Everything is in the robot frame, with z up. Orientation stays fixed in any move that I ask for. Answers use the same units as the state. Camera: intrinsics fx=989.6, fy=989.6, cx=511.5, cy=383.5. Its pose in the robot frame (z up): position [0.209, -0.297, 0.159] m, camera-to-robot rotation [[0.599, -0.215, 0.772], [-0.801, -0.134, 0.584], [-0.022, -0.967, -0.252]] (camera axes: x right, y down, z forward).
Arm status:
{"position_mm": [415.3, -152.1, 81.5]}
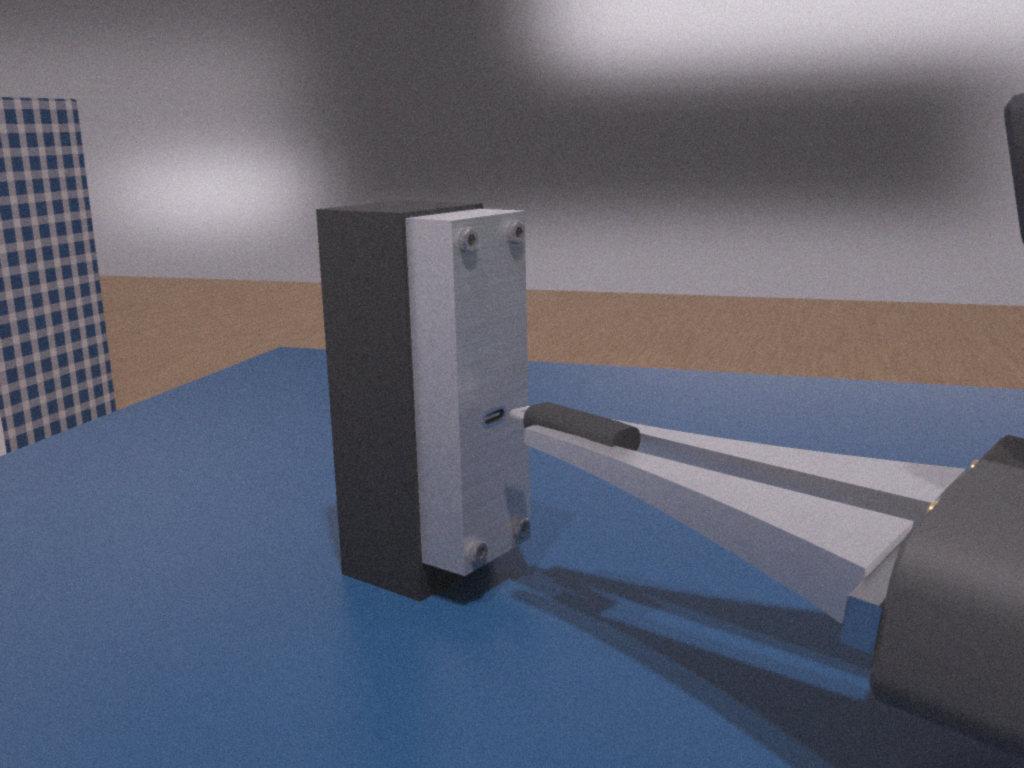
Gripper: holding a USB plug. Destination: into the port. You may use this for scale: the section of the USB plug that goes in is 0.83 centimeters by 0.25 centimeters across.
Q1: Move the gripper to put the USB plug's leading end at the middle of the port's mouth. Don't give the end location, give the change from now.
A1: [0.2, 9.1, -2.9]
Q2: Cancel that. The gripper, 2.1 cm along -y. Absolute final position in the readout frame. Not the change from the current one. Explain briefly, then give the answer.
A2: Now at [415.3, -152.1, 81.5]
Move by [0.0, -21.0, 0.0]
x: 415.3 + 0.0 = 415.3
y: -152.1 - 21.0 = -173.1
z: 81.5 + 0.0 = 81.5
Answer: [415.3, -173.1, 81.5]
